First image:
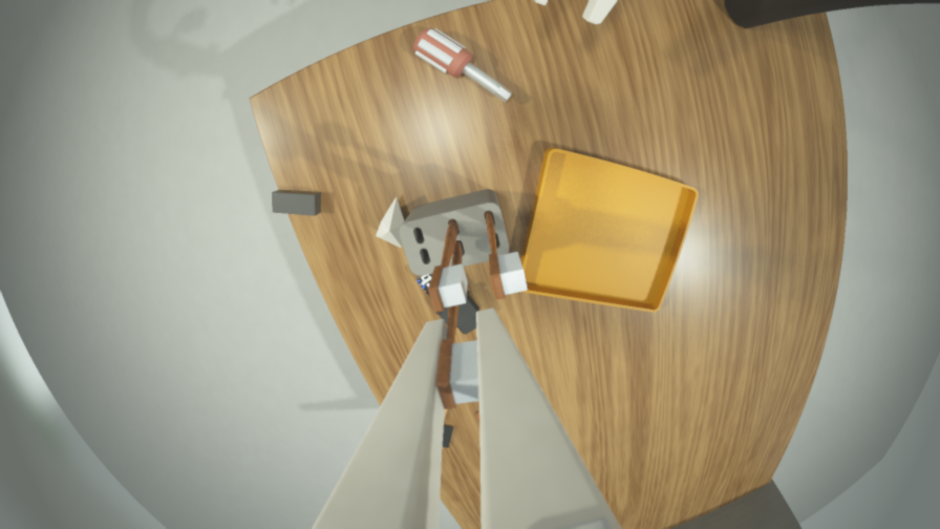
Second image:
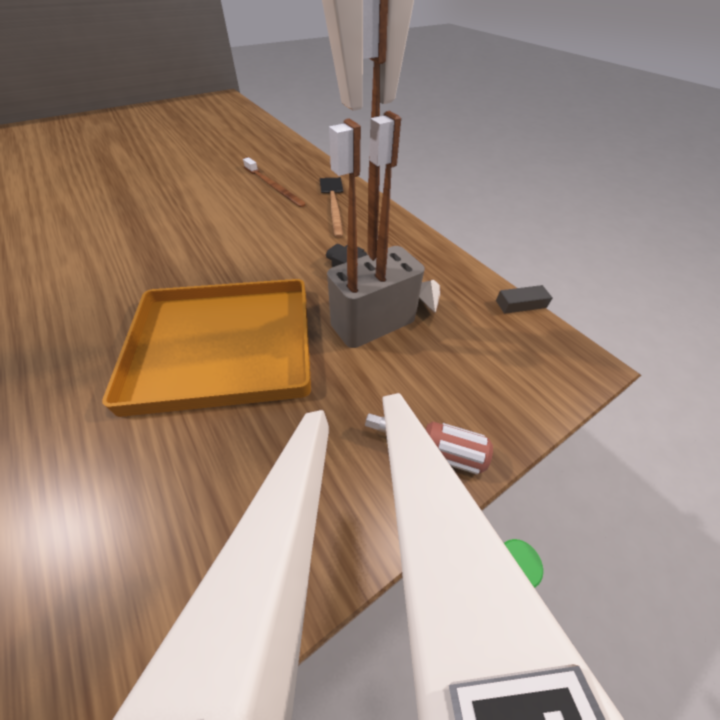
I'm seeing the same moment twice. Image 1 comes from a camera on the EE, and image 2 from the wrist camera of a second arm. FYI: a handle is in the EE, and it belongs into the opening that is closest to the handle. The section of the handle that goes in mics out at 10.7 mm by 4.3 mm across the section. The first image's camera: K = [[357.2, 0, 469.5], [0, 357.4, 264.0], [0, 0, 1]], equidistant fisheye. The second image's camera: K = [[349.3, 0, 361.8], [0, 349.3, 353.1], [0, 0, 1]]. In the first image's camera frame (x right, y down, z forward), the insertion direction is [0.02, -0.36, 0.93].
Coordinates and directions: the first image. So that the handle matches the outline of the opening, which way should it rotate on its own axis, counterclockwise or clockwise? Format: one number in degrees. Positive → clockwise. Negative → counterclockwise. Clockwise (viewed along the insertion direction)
-4
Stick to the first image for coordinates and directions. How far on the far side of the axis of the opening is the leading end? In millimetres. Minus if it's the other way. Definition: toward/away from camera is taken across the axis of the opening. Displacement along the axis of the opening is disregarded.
-4.7
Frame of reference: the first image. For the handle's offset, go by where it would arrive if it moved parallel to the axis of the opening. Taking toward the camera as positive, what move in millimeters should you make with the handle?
-4.7 mm
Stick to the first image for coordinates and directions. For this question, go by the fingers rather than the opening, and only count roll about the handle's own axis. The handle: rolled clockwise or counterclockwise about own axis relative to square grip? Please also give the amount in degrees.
Clockwise, 4 deg
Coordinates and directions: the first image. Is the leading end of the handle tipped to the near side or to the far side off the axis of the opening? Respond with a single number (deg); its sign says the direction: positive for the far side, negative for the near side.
1
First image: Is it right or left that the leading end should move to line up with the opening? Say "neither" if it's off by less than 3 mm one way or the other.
neither
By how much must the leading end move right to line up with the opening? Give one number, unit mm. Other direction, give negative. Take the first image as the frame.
0.8
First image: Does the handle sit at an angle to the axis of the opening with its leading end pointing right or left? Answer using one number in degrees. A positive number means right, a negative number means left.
-1
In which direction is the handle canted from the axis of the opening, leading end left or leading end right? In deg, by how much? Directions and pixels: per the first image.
Left, 1 deg
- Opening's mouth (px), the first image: [459, 248]
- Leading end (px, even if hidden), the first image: [458, 246]
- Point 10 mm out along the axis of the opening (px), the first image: [458, 253]
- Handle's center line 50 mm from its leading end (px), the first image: [455, 276]
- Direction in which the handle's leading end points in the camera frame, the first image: [0.00, -0.36, 0.93]
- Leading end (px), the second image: [372, 258]
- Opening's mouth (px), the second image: [369, 266]
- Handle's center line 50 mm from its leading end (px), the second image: [373, 195]
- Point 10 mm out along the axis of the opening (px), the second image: [370, 255]
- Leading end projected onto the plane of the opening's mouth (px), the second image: [371, 270]
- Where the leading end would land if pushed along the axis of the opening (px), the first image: [459, 241]
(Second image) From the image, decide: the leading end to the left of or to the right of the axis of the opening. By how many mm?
Right, 1.7 mm
